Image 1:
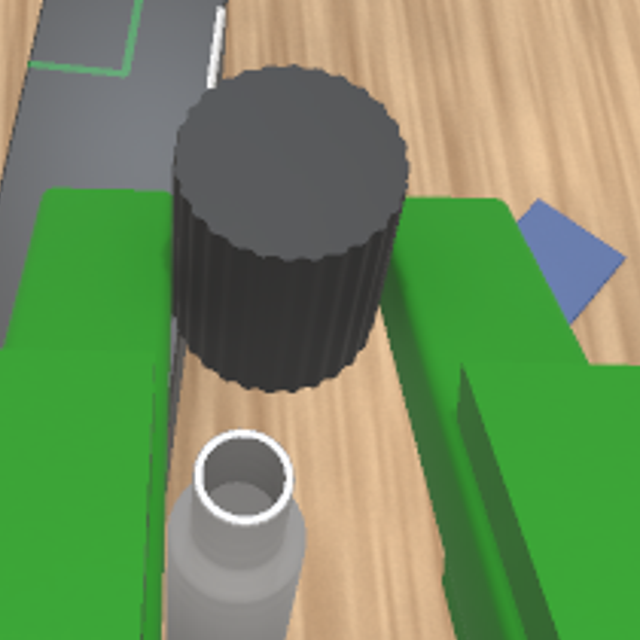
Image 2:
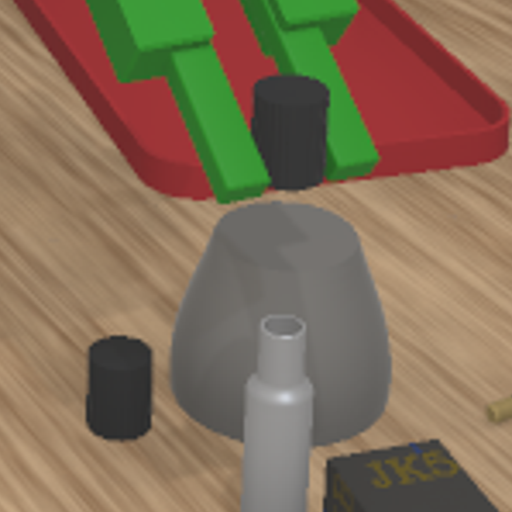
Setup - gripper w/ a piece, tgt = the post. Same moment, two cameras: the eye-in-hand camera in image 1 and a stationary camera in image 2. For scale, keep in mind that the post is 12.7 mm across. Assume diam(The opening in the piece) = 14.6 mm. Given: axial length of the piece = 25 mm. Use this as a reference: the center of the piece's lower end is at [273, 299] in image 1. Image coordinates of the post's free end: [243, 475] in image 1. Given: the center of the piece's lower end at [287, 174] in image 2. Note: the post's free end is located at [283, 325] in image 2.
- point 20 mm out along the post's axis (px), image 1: [252, 407]
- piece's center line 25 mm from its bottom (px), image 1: [291, 158]
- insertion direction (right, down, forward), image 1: [0.00, 0.59, 0.80]
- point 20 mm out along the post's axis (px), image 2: [286, 261]
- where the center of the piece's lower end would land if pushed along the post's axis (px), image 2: [279, 325]
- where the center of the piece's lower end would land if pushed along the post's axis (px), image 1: [249, 480]

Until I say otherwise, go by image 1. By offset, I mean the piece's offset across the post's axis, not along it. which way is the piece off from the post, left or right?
right

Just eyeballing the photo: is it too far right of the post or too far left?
It's too far right.
